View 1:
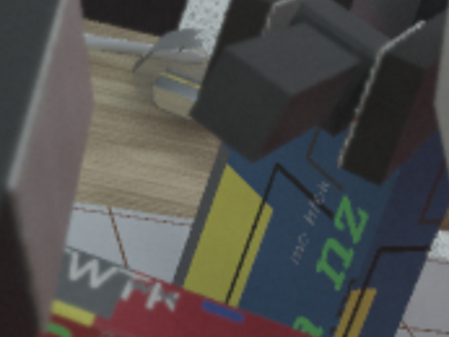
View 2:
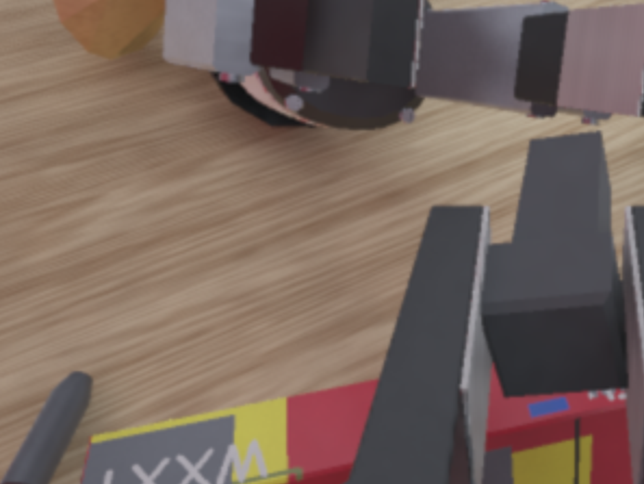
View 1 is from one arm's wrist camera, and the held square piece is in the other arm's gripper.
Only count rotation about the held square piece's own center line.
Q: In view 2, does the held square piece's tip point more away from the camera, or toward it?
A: Away
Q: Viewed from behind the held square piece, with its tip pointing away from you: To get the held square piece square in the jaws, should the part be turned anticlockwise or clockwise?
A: Clockwise
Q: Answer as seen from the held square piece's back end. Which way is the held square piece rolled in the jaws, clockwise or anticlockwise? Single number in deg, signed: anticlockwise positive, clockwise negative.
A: 10
